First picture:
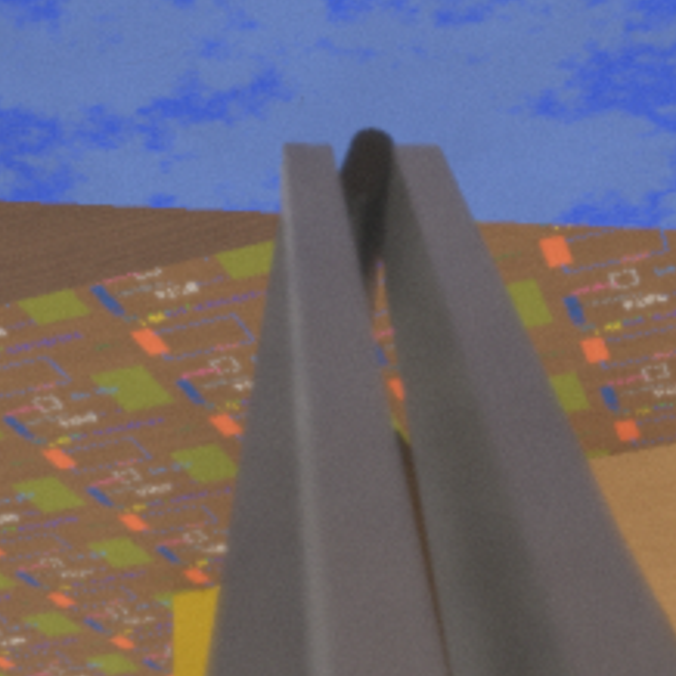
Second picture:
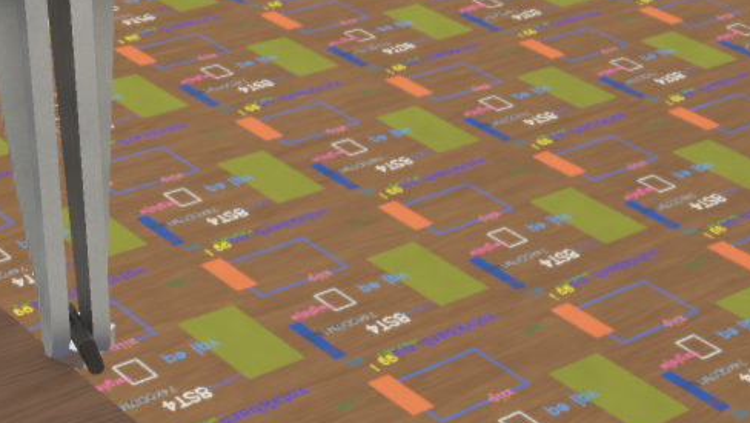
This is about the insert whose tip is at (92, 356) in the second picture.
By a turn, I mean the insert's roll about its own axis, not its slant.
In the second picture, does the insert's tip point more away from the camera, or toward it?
Toward
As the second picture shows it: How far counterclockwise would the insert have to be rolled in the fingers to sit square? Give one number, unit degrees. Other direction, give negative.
-18
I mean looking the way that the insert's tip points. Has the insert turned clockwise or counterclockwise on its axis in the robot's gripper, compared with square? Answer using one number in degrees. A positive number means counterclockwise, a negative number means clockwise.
-18
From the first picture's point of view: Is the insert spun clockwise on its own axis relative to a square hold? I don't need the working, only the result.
Yes
